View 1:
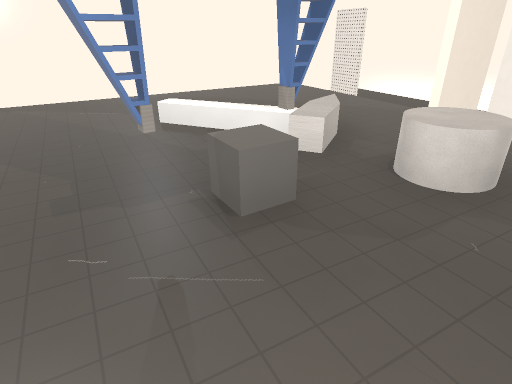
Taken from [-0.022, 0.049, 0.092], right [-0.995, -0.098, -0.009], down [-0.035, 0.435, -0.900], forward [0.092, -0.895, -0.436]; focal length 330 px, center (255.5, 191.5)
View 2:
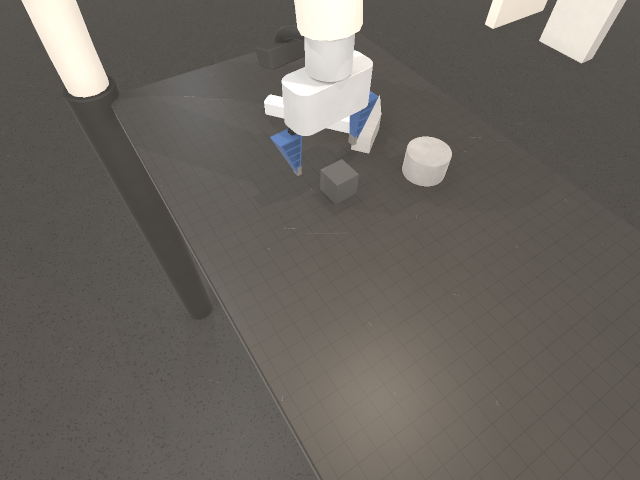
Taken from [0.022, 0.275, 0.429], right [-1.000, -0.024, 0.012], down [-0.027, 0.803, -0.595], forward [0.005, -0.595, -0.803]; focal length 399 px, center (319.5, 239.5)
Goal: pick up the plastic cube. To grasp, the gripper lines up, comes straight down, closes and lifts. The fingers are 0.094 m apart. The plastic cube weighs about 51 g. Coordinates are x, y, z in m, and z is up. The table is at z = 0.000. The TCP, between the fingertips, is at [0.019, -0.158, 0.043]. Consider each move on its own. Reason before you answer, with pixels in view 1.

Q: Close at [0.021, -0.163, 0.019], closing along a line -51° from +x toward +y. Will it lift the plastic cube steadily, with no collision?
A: Open fingertips: [196, 134] and [263, 171]
Their height above the table: 0.019 m
Way in: a finger hits the plastic cube at [257, 142].
Answer: No.

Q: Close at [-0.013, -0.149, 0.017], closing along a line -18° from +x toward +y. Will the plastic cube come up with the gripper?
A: Open fingertips: [210, 152] and [349, 172]
Their height above the table: 0.017 m
Way in: clear.
The fingers overlap it by 0.021 m from their tips.
They only catch its edge, so the first finger pushes it aside.
Answer: No

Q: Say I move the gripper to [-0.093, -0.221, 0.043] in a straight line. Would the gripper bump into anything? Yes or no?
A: Path of the gripper's tip: [225, 117] to [381, 101]
Height above the table: 0.043 m to 0.043 m
Nothing is in the way.
Answer: No
